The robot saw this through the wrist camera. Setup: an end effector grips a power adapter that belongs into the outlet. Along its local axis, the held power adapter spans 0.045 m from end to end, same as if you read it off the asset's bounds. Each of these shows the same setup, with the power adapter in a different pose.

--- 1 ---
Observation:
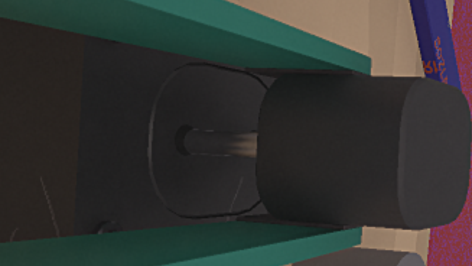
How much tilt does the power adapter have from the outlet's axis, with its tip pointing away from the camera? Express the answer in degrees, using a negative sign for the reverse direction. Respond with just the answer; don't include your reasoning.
0.1
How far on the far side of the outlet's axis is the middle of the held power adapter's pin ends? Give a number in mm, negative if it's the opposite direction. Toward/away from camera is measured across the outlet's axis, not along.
0.2
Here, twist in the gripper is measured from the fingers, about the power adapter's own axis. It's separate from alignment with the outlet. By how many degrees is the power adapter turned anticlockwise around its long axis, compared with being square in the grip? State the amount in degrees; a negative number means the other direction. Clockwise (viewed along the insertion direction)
0.0
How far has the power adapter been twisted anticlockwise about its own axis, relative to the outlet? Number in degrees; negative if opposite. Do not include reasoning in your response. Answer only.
0.0
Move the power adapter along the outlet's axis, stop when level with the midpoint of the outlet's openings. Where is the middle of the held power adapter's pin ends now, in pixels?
(223, 143)
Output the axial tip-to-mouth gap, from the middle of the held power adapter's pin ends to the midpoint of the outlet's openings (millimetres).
0.7 mm

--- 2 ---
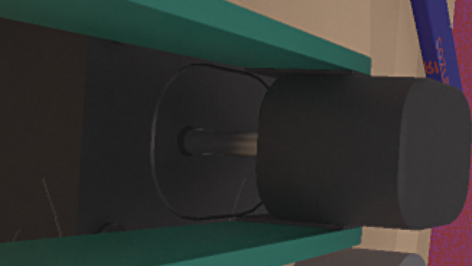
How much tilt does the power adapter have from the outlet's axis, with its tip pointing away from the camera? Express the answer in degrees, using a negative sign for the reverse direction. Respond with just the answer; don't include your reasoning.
0.0
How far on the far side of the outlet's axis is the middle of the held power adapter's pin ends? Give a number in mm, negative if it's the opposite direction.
0.3
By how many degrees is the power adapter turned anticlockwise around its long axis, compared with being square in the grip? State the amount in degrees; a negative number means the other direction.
0.0
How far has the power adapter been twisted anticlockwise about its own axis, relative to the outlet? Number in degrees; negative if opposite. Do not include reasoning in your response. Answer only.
0.0
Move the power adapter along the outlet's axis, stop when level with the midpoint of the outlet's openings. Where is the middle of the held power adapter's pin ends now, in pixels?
(225, 143)
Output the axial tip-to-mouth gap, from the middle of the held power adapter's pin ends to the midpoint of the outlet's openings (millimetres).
0.2 mm

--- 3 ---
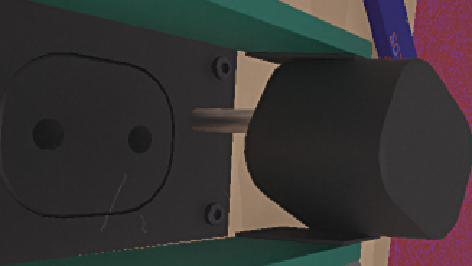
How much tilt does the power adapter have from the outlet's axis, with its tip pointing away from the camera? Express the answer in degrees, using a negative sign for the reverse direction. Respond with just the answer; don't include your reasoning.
3.1
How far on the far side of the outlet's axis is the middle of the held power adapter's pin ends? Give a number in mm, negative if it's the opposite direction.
13.8
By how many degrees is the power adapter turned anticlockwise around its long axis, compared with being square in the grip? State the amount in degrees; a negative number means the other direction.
-28.0
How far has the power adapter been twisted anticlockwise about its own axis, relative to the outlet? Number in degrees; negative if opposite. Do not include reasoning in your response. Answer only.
-28.1
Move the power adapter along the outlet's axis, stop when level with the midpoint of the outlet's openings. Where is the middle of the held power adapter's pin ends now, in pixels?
(157, 142)
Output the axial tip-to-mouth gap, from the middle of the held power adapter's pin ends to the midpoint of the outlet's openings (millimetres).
17.2 mm

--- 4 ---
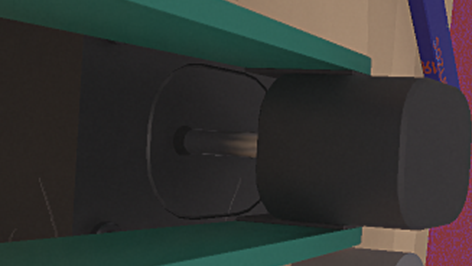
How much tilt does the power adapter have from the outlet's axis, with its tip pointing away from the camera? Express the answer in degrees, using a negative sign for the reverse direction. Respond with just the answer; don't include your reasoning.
0.0
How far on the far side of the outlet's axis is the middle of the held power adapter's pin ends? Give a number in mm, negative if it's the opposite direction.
0.0
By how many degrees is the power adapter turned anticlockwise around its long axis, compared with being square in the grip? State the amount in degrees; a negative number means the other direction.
0.0
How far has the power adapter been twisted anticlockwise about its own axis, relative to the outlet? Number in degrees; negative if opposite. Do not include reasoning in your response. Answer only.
0.0
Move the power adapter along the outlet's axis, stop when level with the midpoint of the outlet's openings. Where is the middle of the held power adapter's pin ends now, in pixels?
(220, 143)
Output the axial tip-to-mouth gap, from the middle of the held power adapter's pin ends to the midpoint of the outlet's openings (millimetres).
1.3 mm

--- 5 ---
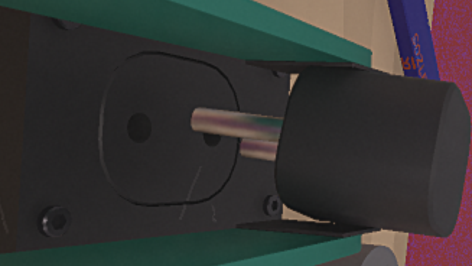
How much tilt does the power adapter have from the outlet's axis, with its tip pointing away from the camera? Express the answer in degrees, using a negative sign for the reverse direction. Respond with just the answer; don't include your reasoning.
-10.8
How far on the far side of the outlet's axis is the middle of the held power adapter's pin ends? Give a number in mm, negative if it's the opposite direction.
-2.3
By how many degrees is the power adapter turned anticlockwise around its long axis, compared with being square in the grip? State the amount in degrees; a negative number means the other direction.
-13.0
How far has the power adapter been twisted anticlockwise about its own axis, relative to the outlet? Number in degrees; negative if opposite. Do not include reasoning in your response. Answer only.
-13.2
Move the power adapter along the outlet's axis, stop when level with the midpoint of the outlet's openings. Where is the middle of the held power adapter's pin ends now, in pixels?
(169, 130)
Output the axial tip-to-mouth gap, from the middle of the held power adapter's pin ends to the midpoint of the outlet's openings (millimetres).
11.3 mm

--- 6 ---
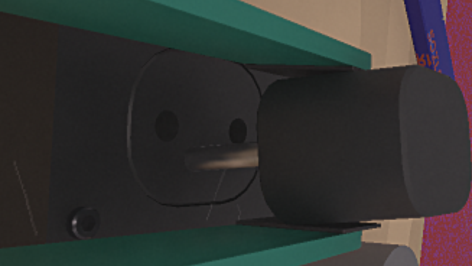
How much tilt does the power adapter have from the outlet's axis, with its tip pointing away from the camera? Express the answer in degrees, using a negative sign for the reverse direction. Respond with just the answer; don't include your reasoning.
-0.5
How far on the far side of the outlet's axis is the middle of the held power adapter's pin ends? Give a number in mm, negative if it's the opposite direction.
3.0
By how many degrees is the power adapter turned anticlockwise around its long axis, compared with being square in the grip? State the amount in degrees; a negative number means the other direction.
0.0
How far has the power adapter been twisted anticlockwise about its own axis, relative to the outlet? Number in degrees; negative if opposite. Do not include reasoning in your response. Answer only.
0.0
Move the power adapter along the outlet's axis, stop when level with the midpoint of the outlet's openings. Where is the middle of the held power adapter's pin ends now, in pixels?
(214, 159)
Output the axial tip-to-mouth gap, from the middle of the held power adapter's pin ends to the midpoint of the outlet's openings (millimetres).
2.6 mm

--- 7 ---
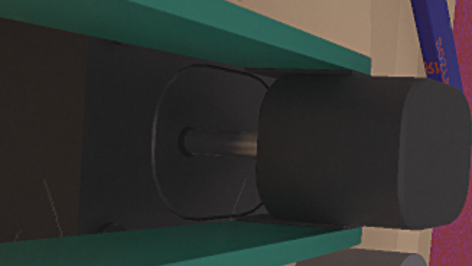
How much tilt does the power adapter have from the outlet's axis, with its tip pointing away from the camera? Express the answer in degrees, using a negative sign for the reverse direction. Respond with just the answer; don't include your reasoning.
-0.1
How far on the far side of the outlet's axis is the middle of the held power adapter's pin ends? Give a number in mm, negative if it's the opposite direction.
0.1
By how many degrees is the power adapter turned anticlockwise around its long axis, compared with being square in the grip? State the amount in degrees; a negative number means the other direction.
0.0
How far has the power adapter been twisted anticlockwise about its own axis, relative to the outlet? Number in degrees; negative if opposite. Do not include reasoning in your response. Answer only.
0.0
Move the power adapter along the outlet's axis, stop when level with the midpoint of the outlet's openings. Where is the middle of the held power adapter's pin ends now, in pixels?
(225, 143)
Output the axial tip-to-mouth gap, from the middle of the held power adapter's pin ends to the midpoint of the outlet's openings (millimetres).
0.2 mm

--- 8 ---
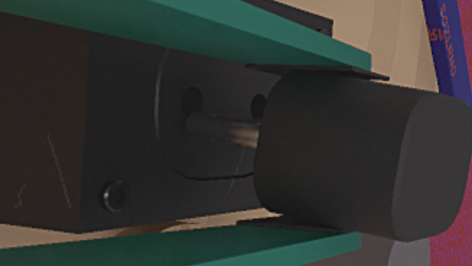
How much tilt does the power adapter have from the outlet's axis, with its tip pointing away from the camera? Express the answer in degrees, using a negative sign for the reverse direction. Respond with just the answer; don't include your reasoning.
0.0
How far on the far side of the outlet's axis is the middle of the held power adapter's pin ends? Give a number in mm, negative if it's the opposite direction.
0.0
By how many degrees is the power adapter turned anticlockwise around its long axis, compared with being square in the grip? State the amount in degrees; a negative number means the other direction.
0.0
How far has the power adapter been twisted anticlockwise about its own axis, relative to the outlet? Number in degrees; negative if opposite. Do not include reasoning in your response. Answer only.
-2.0
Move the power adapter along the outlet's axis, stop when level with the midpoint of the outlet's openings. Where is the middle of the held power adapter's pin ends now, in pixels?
(226, 126)
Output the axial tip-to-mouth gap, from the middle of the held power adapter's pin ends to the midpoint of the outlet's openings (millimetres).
0.3 mm
